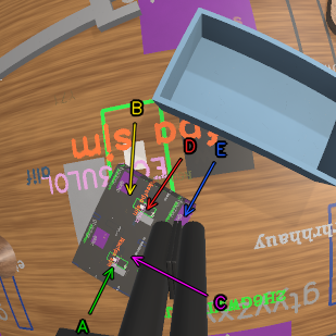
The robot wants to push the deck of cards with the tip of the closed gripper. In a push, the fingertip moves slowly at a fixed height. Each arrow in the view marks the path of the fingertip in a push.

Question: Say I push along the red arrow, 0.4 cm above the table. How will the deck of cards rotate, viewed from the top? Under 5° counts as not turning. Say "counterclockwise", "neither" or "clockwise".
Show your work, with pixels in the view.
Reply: The push goes from (180, 159) to (148, 208).
In the view, it goes mostly down.
The center of mass is at (131, 235).
The push's line passes through the center of mass.
Pushing down, through the center of mass, slides it with almost no turn.
Answer: neither
